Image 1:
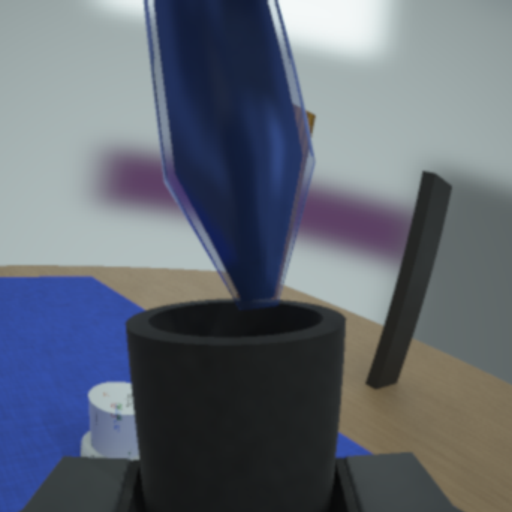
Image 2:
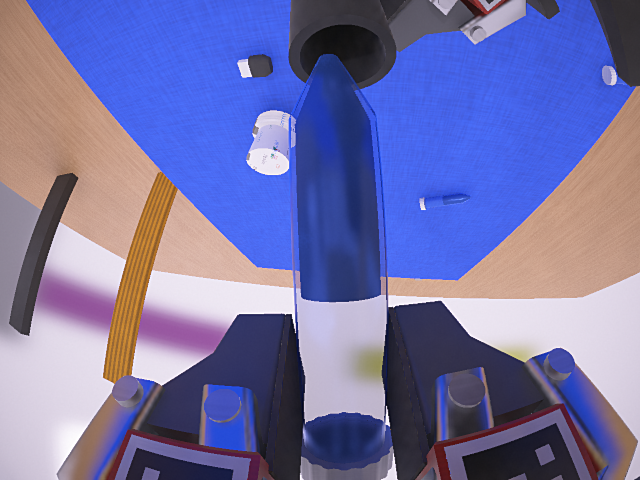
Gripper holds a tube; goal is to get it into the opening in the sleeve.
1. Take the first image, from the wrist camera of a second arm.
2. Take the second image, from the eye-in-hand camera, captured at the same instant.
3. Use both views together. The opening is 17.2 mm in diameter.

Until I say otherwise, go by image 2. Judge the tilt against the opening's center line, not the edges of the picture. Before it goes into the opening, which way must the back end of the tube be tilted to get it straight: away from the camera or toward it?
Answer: The back end must be tilted 11° toward the camera.
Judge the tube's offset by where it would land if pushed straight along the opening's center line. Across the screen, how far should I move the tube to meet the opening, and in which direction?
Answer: 2.9 mm to the right
